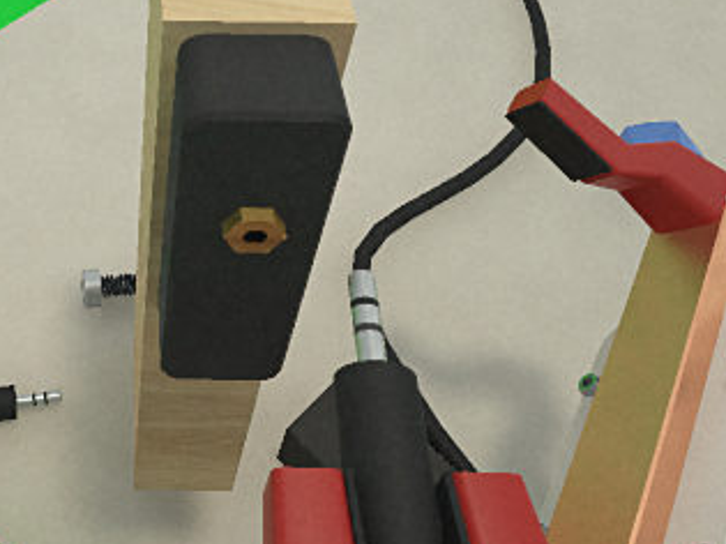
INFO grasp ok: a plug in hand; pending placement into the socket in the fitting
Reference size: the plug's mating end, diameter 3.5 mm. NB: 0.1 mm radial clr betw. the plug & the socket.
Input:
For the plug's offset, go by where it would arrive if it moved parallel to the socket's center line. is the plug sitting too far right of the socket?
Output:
yes
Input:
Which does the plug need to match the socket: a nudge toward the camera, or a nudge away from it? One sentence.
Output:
It needs a nudge away from the camera.
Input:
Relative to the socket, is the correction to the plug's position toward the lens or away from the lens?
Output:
Away from the lens
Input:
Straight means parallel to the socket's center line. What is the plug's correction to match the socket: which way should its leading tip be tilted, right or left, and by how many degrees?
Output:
Left, 4.8 degrees
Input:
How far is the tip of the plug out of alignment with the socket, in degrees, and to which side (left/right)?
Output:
4.8 degrees, right
